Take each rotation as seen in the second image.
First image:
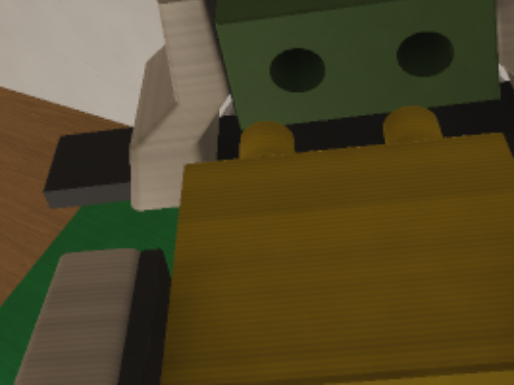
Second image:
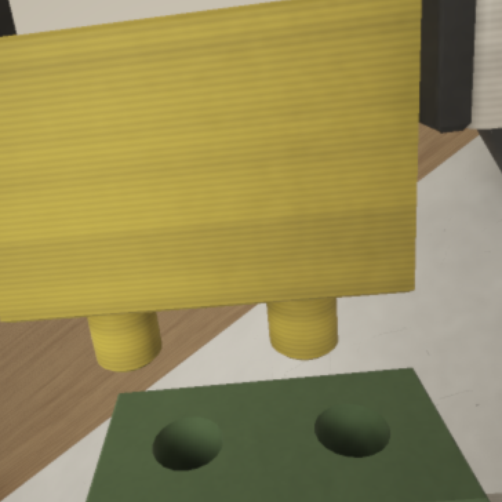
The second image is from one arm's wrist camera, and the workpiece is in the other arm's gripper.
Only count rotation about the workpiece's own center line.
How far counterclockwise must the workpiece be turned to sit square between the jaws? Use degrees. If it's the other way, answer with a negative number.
0
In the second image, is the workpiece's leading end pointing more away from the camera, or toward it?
Away
